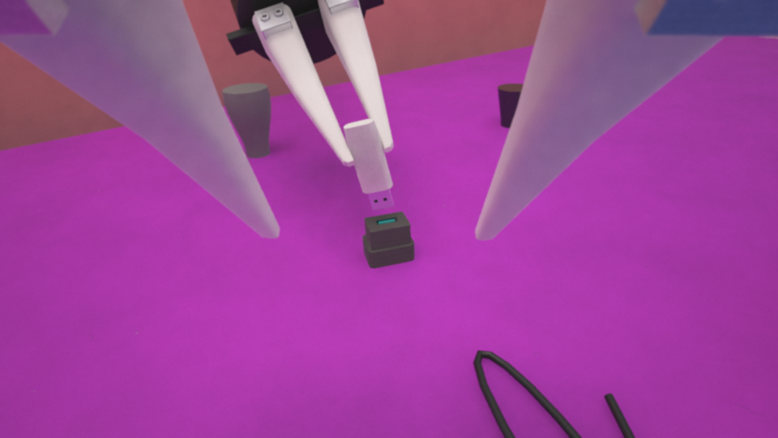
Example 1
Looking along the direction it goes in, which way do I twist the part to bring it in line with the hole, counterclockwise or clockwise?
Twist it 19° counterclockwise.
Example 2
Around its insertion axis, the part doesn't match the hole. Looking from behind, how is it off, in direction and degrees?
Clockwise by 19°
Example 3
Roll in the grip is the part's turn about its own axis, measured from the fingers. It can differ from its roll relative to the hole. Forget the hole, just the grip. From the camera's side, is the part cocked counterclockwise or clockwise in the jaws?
clockwise
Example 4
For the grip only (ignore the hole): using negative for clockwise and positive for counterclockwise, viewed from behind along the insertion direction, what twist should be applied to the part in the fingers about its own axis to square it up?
19°
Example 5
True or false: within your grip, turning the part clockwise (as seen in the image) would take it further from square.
True
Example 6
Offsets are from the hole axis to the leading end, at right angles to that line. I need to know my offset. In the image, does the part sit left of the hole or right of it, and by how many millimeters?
Left of it, 1.6 mm
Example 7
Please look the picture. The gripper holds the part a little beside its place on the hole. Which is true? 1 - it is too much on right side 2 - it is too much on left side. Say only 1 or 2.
2
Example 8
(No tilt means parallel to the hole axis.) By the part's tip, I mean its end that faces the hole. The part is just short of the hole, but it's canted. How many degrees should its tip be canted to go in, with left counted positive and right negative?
+12°
